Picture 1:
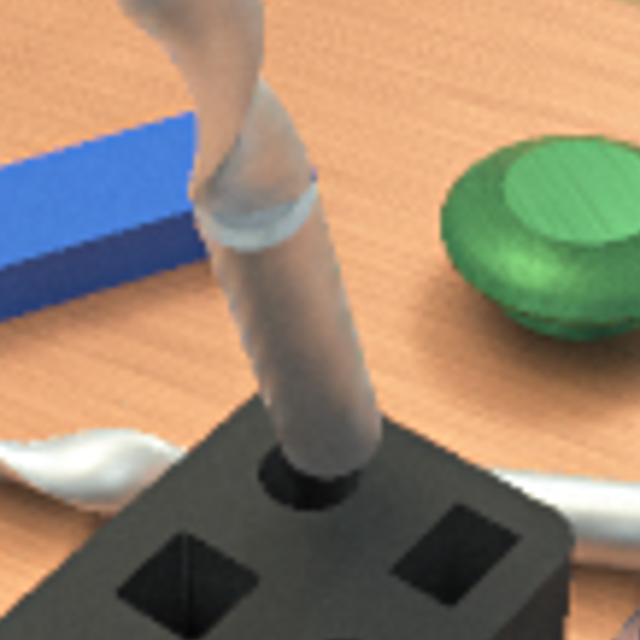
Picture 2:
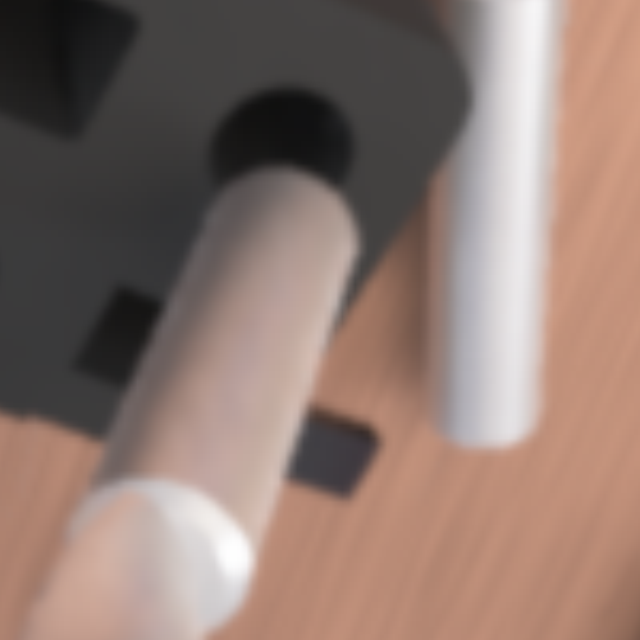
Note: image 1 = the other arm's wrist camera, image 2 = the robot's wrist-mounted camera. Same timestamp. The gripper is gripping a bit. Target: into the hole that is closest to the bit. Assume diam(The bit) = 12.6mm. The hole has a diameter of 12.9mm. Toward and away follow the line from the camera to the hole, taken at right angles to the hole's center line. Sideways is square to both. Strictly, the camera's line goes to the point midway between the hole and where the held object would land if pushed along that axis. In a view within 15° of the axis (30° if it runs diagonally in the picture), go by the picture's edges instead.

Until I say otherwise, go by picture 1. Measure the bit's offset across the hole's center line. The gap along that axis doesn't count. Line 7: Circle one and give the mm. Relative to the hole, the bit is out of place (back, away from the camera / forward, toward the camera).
Forward, toward the camera, 1.8 mm
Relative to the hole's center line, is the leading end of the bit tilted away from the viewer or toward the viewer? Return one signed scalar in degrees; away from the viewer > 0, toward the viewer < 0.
+17
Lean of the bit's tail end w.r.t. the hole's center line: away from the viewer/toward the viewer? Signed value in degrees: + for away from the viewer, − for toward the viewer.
-17
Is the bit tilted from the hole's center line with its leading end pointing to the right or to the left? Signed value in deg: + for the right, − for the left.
+8
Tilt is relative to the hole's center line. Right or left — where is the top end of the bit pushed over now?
It is pushed over to the left.
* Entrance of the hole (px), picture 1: (310, 472)
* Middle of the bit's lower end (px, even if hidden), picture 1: (332, 434)
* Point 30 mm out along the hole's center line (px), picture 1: (303, 292)
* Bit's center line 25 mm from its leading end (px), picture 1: (299, 333)
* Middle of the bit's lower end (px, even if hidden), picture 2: (283, 232)
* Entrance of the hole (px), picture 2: (281, 153)
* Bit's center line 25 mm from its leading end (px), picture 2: (230, 366)
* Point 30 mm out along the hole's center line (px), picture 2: (343, 329)
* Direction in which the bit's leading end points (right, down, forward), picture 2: [0.26, -0.46, 0.85]
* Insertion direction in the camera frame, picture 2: [-0.06, -0.53, 0.85]
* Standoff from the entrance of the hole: 8.3 mm
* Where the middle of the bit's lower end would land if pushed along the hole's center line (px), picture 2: (267, 186)
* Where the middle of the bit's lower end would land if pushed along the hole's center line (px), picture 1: (333, 482)
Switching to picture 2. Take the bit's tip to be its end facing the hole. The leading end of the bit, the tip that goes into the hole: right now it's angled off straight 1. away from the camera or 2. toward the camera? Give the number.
1
